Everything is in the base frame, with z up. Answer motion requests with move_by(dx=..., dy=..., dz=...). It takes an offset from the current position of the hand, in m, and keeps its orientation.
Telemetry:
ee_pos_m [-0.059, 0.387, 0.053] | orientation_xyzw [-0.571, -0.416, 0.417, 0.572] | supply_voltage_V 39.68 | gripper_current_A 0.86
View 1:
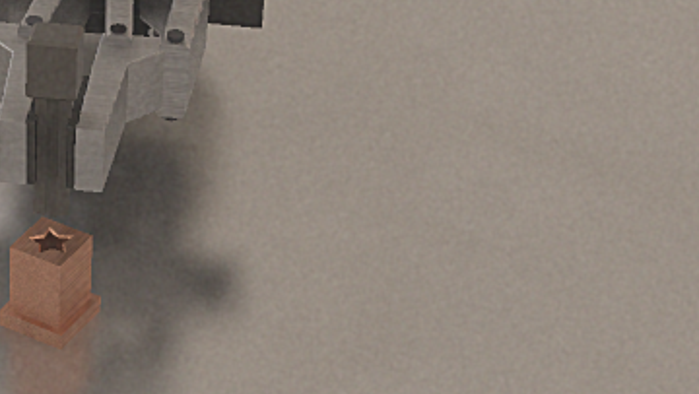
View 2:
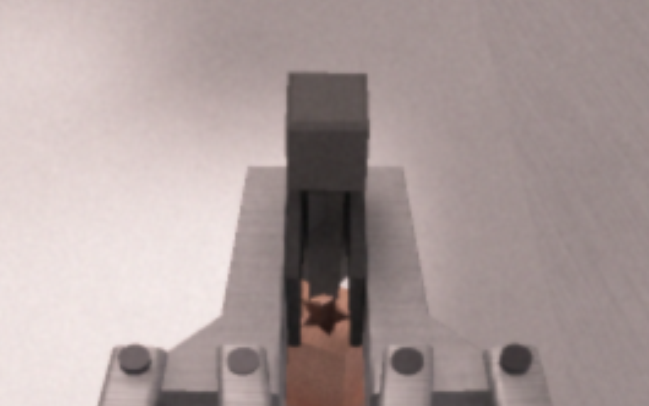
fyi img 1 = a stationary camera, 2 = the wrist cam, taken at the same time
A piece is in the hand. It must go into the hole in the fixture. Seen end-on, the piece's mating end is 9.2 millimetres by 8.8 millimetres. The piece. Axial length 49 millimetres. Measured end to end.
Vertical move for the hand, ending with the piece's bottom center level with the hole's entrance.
move_by(dx=0.000, dy=0.000, dz=-0.009)

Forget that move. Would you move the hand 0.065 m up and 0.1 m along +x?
move_by(dx=0.100, dy=0.000, dz=0.065)
